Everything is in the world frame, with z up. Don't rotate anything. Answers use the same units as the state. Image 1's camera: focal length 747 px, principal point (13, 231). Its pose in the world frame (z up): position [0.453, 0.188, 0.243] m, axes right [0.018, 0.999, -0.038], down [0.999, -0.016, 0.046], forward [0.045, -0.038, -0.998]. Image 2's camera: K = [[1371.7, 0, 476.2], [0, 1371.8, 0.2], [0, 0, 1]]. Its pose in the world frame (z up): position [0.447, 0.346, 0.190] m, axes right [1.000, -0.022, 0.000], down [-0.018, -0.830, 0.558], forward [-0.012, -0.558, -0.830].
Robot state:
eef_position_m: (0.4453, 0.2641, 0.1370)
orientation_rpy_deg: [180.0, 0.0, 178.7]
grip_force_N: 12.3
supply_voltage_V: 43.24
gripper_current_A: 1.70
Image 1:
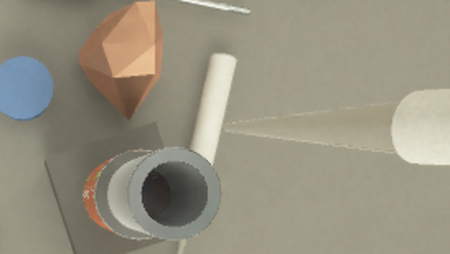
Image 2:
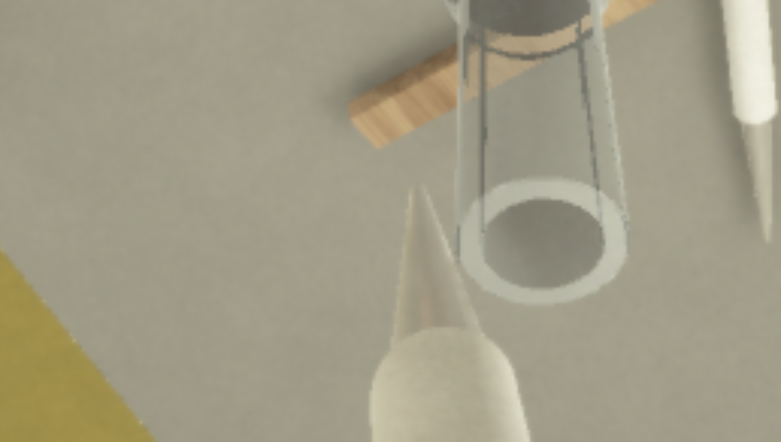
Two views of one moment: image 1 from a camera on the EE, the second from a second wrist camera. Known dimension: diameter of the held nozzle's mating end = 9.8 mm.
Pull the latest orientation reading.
[180.0, 0.0, 178.7]

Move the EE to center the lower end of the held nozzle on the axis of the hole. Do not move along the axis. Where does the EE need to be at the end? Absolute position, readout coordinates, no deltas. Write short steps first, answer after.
Now at (0.4453, 0.2641, 0.1370)
Move by (0.0156, -0.0120, 0.0000)
x: 0.4453 + 0.0156 = 0.4609
y: 0.2641 - 0.0120 = 0.2521
z: 0.1370 + 0.0000 = 0.1370
=> (0.4609, 0.2521, 0.1370)

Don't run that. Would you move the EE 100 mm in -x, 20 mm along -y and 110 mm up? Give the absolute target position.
(0.3453, 0.2441, 0.2470)
